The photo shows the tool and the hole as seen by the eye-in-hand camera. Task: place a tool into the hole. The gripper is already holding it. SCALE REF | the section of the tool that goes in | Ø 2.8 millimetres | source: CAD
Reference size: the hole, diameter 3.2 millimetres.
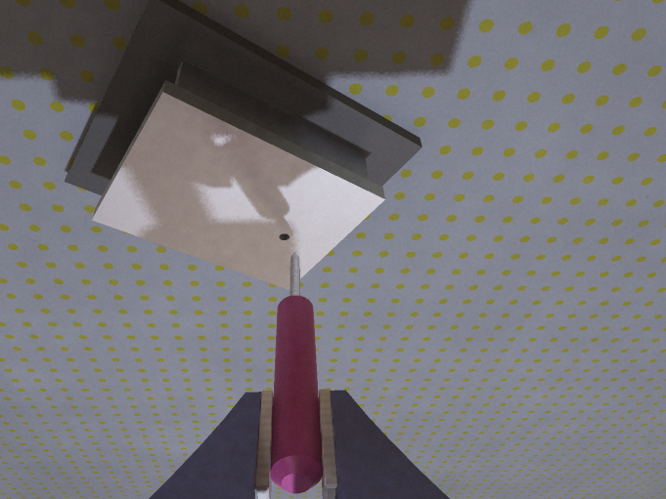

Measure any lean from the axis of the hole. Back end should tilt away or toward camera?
away
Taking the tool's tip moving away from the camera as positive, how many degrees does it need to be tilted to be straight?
-21°
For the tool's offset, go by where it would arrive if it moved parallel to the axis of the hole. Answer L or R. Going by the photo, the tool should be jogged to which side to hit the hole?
L
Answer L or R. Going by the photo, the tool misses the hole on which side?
R
